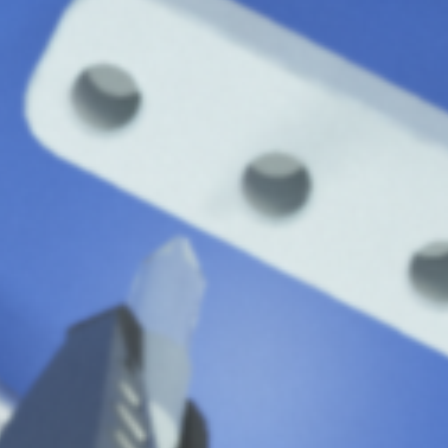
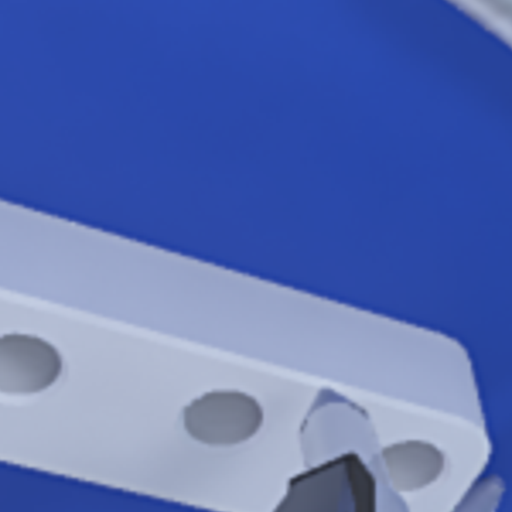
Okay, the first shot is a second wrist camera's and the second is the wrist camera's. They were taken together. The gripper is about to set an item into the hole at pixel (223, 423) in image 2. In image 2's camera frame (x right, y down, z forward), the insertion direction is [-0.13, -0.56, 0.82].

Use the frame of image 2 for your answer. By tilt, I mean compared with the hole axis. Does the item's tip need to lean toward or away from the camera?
It needs to lean toward the camera.
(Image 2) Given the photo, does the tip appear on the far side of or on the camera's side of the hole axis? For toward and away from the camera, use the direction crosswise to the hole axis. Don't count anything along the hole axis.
camera's side
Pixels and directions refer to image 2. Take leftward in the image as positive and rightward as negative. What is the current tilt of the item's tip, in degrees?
4.6°
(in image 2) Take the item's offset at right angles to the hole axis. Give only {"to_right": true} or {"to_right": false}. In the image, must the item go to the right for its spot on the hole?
{"to_right": false}
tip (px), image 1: x=180, y=243
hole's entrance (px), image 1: x=276, y=187
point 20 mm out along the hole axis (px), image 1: x=275, y=242
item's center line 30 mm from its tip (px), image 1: x=146, y=368
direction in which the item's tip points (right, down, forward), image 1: [0.17, -0.44, 0.88]
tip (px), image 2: x=325, y=394
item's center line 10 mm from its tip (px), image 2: x=336, y=434
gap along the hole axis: 4 mm
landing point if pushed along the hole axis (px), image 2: x=323, y=373
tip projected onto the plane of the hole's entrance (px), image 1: x=182, y=231
